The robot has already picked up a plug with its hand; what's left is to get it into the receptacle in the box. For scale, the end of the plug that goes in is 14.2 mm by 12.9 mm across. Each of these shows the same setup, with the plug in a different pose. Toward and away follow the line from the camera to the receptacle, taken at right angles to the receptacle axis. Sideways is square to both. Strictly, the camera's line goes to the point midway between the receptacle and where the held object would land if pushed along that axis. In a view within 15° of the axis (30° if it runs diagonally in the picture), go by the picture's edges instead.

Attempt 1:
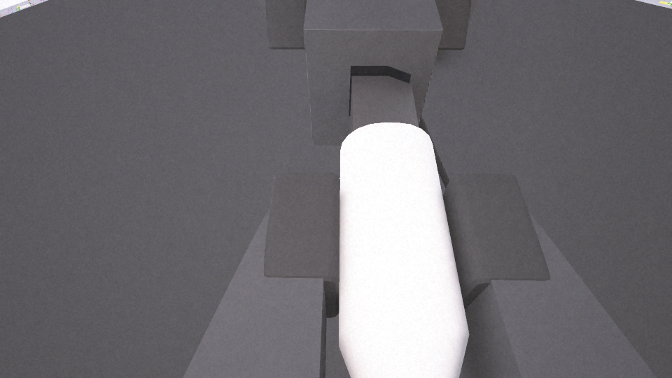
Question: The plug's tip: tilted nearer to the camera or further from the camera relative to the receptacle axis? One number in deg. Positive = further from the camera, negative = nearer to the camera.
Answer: 0

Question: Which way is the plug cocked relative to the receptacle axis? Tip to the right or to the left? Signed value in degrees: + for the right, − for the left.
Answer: 0

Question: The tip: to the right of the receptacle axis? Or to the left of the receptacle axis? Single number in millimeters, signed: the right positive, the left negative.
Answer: 0.0

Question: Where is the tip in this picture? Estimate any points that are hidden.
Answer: [379, 101]

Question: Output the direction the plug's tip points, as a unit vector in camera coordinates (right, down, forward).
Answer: [0.01, -0.82, 0.58]

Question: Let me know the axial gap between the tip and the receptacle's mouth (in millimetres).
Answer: 2.9

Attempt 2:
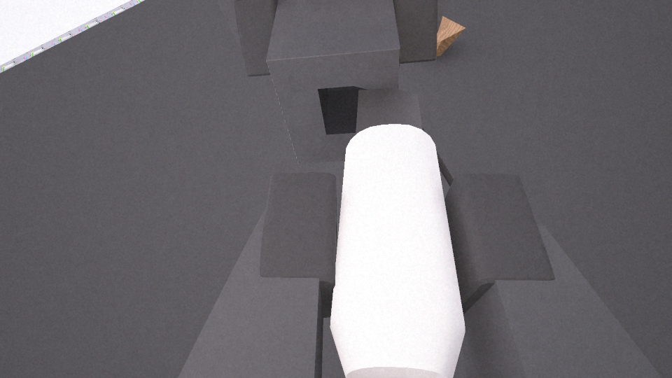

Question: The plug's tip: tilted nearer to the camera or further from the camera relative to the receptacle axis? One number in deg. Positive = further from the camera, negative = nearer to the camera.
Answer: 7

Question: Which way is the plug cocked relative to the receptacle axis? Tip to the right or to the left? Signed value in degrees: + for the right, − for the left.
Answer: 3

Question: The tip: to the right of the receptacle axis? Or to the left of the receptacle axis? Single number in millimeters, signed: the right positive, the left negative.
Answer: 9.0

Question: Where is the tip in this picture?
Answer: [388, 114]

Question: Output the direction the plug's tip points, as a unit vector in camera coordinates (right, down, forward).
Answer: [0.08, -0.74, 0.67]

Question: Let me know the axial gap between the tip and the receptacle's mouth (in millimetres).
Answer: 1.3

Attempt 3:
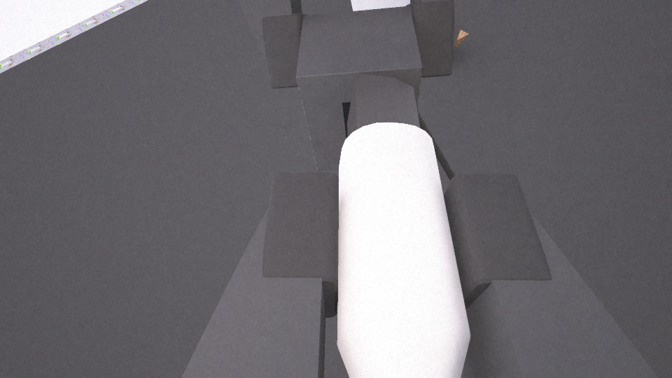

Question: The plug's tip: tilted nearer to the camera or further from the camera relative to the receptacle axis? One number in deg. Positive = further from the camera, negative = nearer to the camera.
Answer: 0

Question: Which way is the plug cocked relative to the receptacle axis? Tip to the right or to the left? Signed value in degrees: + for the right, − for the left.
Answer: 0

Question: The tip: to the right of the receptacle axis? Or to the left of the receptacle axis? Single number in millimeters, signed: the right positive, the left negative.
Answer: 2.3

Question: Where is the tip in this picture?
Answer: [379, 101]

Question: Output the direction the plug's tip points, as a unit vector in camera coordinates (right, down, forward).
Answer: [0.01, -0.82, 0.58]

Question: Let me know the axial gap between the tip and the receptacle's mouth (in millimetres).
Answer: 2.4

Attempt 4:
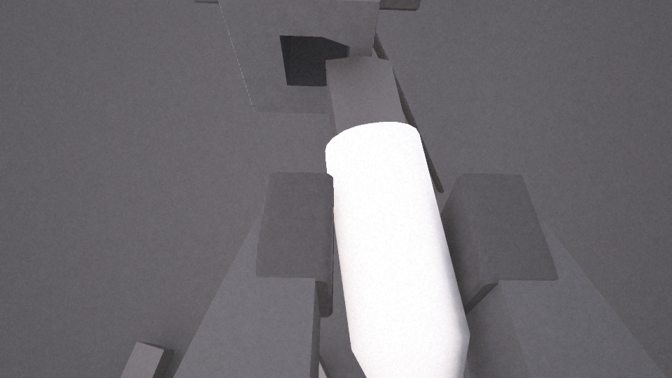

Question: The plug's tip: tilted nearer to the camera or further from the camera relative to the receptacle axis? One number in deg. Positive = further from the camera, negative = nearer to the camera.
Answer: 0

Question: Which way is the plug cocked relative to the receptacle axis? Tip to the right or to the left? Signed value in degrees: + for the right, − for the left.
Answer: -9

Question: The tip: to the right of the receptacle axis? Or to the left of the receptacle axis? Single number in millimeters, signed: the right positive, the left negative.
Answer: 8.7

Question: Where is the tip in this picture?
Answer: [356, 79]

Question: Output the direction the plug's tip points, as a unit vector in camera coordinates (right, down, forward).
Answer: [-0.13, -0.92, 0.37]

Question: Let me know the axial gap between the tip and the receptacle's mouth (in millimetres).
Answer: 2.0

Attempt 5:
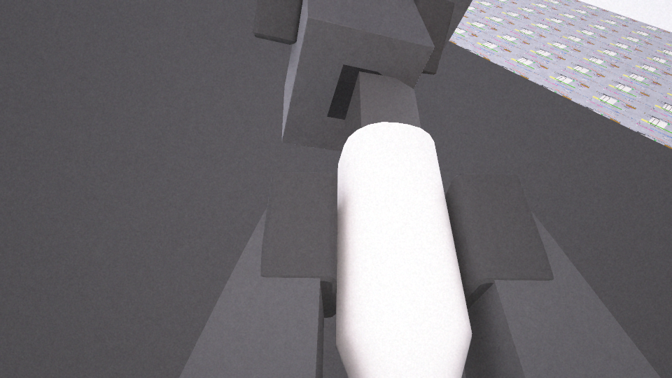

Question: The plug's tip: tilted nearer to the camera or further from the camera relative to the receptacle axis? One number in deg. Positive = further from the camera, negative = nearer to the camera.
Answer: -3

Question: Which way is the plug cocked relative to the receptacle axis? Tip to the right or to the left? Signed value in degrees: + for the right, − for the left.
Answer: 5

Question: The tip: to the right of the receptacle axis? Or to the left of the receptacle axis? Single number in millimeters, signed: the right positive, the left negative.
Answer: 3.7

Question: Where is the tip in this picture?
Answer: [379, 101]

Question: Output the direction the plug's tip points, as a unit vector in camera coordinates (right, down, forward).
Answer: [0.01, -0.82, 0.58]

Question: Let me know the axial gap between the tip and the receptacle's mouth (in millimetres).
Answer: 3.7

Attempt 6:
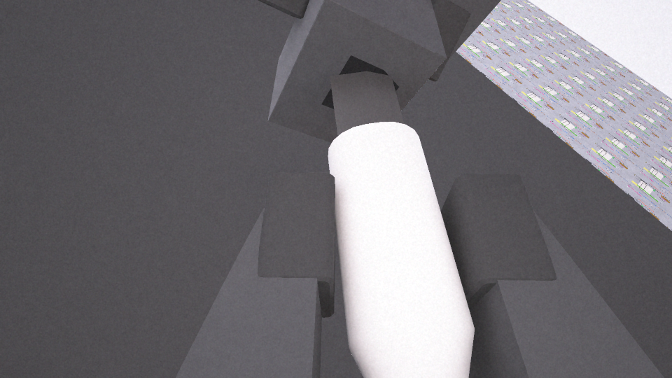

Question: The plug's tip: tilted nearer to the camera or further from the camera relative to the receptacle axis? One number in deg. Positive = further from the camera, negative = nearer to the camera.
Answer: -4

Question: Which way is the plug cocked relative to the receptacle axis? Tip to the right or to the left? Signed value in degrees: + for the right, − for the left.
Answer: -6

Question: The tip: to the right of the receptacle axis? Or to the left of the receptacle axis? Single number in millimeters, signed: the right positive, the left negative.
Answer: -0.1

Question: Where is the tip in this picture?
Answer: [361, 96]

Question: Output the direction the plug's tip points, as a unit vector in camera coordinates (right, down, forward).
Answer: [-0.10, -0.84, 0.53]

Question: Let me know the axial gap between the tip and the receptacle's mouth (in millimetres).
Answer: 1.4

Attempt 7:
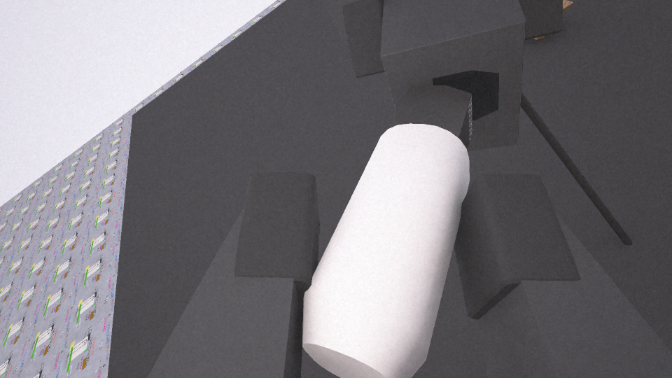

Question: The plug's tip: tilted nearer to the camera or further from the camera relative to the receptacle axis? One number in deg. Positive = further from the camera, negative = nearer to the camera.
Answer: 7

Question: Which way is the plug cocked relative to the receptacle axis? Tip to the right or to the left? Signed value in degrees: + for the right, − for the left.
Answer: 15

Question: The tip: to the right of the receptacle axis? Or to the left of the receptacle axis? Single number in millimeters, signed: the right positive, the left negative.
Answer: -5.6

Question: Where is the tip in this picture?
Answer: [442, 112]

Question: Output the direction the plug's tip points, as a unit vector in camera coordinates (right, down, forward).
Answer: [0.39, -0.73, 0.56]

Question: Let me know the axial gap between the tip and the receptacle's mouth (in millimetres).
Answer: 3.5

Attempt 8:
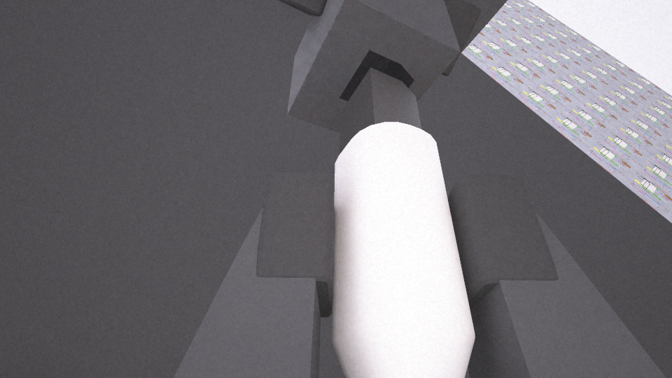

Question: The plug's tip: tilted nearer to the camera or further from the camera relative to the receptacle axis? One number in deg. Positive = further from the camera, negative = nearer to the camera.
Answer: 0

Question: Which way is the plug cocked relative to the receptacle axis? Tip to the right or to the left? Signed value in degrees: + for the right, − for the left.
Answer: 0

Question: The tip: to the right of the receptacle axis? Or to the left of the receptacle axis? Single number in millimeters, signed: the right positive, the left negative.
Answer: -0.1

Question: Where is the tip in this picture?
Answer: [379, 101]

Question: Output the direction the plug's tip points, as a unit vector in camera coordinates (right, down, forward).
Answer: [0.01, -0.82, 0.58]

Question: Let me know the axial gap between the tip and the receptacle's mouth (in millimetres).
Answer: 5.5
